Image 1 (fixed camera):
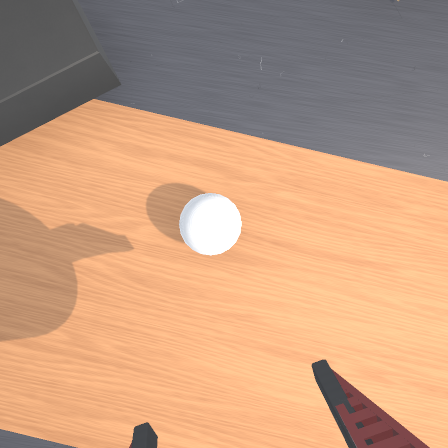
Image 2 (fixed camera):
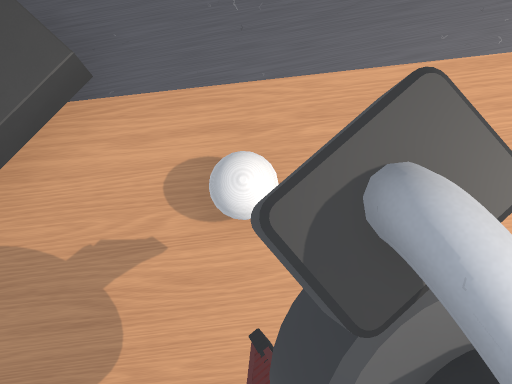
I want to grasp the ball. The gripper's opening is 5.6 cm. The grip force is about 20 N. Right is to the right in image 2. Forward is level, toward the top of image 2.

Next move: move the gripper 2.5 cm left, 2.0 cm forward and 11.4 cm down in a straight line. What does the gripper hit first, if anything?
The table
